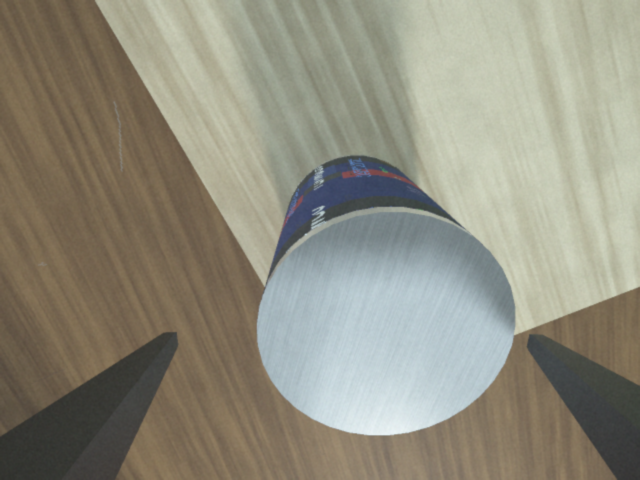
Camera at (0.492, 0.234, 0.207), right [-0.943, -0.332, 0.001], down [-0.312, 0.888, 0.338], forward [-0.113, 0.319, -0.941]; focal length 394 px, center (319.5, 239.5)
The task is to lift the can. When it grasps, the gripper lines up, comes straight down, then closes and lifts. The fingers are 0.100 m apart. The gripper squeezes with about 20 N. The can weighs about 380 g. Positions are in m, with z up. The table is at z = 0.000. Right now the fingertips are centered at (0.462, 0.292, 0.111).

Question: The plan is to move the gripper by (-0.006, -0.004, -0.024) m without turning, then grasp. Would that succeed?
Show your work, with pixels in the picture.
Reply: Open fingertips: (219, 293) and (512, 295)
Their height above the table: 0.087 m
Way in: clear.
The fingers overlap it by 0.023 m from their tips.
Width at the pads: 0.073 m
Once gripped, the pads press on it head-on.
Weight: about 380 g
Center of mass: (364, 261), 0.002 m horizontally from the middle of where it's gripped
The pads can hold that.
Answer: Yes.

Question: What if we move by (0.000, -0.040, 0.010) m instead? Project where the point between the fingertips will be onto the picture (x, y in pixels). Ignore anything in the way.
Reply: (418, 223)

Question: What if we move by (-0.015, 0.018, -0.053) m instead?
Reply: (361, 312)

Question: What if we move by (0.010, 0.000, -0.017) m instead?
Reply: (319, 300)

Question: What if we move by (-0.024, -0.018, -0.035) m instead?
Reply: (424, 260)
